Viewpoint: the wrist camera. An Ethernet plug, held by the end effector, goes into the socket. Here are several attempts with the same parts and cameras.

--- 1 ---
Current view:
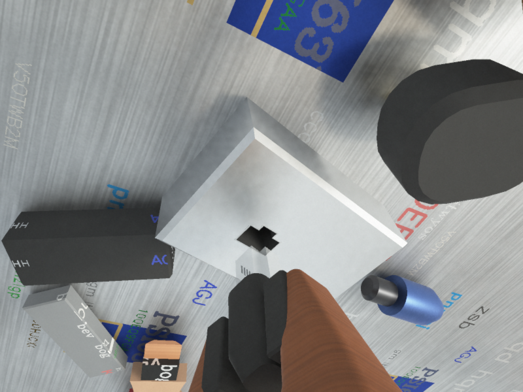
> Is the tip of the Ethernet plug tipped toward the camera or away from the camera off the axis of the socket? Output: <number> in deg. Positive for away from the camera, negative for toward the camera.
11
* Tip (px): (258, 263)
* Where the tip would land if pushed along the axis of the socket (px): (254, 236)

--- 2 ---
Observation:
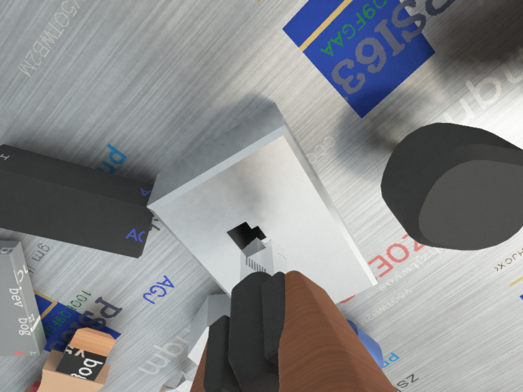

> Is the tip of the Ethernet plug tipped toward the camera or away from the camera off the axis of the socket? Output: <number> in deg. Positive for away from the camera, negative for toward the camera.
-2
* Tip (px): (263, 254)
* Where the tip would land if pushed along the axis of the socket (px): (260, 231)

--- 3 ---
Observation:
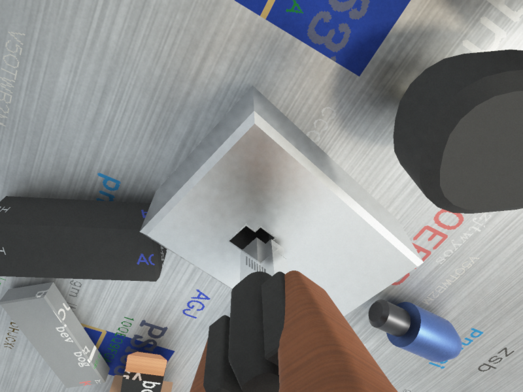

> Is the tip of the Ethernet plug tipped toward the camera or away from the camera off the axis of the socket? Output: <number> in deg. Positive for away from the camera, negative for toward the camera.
0
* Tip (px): (263, 254)
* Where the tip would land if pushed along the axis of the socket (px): (263, 252)

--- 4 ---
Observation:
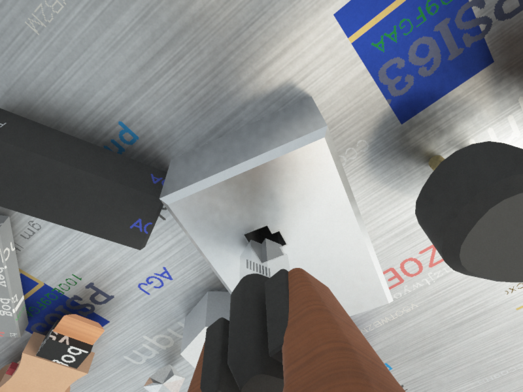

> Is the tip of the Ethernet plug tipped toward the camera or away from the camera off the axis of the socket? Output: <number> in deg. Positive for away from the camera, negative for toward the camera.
2
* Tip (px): (263, 254)
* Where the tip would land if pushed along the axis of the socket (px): (263, 249)

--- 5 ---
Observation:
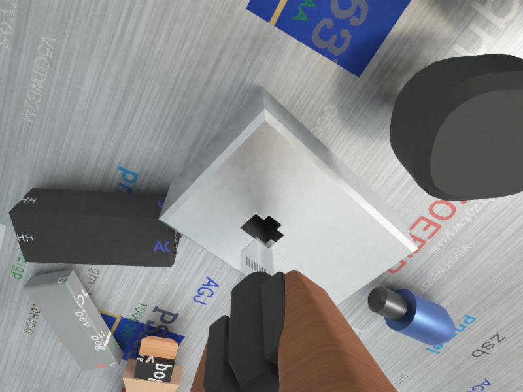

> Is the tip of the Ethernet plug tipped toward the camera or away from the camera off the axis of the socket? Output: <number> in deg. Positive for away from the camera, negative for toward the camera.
0
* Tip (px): (263, 254)
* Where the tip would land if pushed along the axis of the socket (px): (262, 231)
